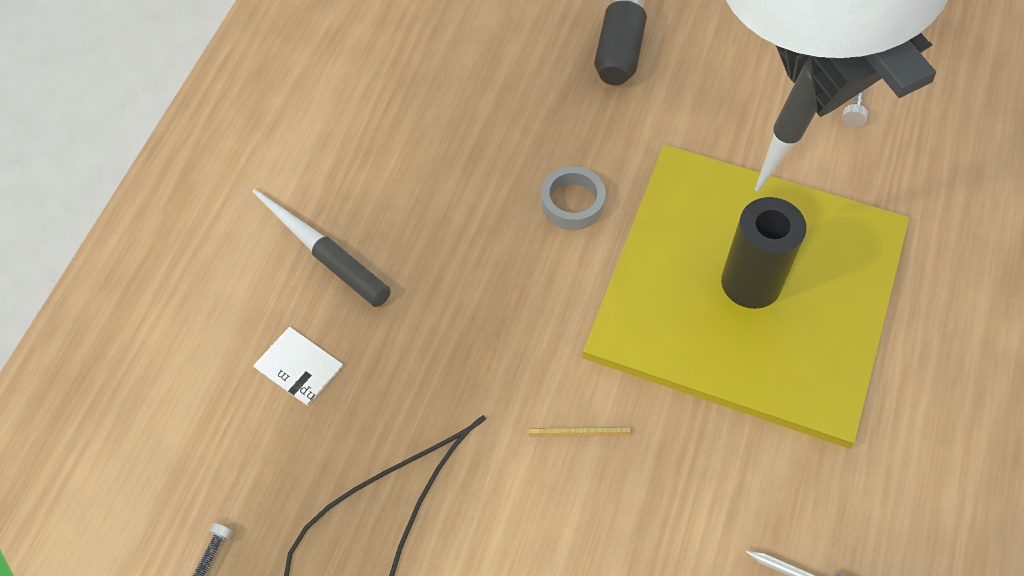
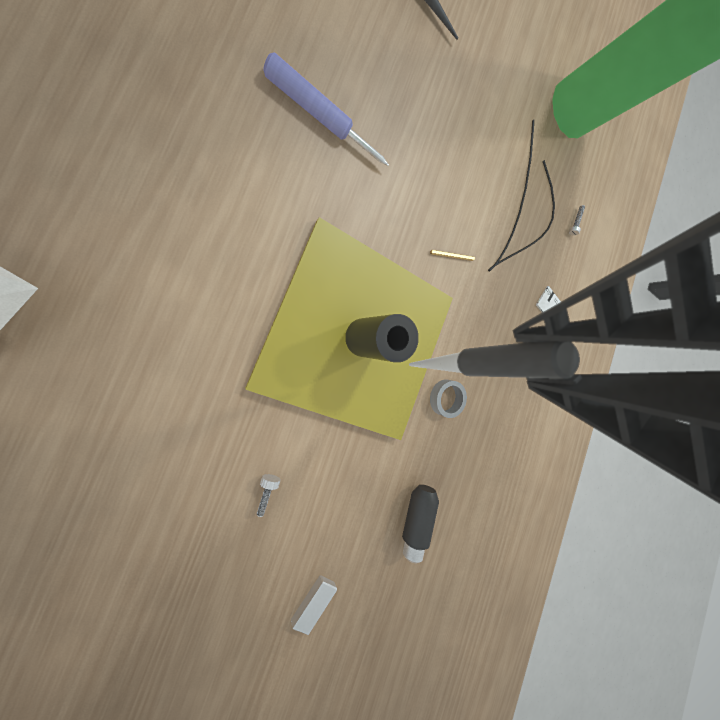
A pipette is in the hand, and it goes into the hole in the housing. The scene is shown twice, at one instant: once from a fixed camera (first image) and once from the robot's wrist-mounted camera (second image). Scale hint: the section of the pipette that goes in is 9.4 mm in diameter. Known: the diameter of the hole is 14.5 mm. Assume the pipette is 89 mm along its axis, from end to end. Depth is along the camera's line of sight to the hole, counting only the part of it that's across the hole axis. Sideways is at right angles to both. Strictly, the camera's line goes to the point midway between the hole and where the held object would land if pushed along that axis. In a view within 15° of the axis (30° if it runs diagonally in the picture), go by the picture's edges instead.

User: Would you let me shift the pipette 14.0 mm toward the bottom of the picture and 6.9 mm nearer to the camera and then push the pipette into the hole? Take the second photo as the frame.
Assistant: Not yet. That move goes the wrong way. Tilt the pipette's back end 6 degrees toward the bottom of the picture and 3 degrees further from the camera, pivoting on its tip. Move the pipette 14.0 mm toward the top of the picture and 6.9 mm nearer to the camera. Then slide it straight in.

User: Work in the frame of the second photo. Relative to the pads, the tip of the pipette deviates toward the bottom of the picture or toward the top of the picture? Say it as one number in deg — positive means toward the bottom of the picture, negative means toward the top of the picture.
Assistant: 7
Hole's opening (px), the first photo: (773, 224)
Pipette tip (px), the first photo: (757, 189)
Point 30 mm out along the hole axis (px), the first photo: (788, 183)
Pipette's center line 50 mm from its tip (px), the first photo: (790, 127)
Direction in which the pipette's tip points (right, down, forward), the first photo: [-0.04, 0.39, 0.92]
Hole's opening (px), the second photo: (398, 338)
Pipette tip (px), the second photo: (410, 364)
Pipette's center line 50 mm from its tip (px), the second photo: (472, 362)
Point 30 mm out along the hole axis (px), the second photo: (430, 339)
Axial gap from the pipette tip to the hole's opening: 4.7 mm
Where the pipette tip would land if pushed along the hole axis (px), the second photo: (406, 363)
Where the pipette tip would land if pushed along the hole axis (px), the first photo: (755, 195)
